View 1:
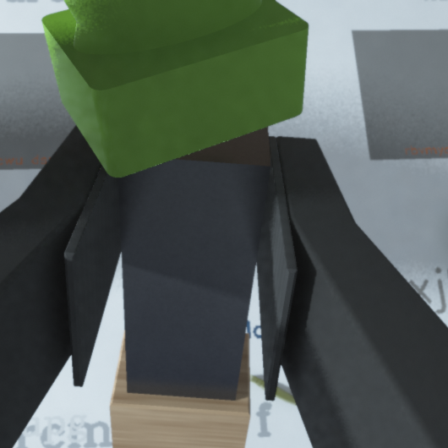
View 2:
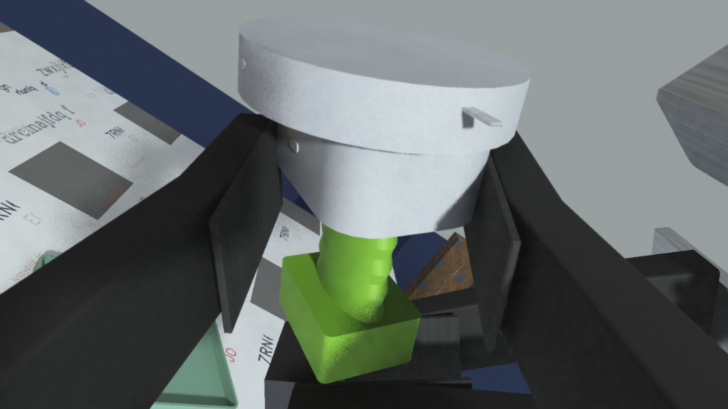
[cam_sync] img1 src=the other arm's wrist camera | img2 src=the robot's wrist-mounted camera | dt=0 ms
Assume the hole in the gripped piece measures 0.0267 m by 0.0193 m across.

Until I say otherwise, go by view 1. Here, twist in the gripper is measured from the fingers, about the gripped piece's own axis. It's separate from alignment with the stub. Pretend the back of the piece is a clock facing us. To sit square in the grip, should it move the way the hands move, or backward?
It should move the way the hands move, 29°.
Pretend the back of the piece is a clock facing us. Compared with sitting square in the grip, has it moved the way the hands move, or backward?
It has moved backward, 29°.
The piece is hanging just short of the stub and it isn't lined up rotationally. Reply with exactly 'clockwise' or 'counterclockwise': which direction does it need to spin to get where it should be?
clockwise
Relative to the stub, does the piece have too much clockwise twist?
No.
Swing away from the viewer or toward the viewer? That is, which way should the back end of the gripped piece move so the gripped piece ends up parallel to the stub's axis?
away
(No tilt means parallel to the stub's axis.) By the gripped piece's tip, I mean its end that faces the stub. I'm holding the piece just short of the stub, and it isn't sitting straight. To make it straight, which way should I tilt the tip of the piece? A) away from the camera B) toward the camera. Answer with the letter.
B
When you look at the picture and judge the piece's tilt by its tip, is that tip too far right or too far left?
The tip is too far right.
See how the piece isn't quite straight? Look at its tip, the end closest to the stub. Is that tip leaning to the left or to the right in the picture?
Right
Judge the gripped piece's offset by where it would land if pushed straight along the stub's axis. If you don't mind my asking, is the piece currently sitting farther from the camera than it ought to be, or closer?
closer
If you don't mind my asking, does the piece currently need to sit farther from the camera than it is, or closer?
farther
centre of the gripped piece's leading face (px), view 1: (178, 106)
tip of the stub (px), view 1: (197, 132)
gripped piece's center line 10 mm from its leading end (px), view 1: (173, 47)
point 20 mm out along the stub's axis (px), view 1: (203, 21)
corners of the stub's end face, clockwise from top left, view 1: (132, 103), (267, 113), (270, 166), (117, 154)
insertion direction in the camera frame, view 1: [-0.06, 0.76, 0.65]
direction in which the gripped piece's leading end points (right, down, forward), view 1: [0.05, 0.70, 0.71]
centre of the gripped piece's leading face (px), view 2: (341, 329)
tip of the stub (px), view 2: (309, 350)
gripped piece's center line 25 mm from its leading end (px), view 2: (354, 247)
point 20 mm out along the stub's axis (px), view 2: (310, 285)
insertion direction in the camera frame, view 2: [-0.05, 0.93, 0.36]
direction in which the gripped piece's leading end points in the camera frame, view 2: [-0.14, 0.88, 0.45]
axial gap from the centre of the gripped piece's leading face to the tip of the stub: 9.5 mm
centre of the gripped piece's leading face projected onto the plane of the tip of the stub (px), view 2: (340, 359)
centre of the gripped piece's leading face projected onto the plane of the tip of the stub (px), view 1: (177, 157)
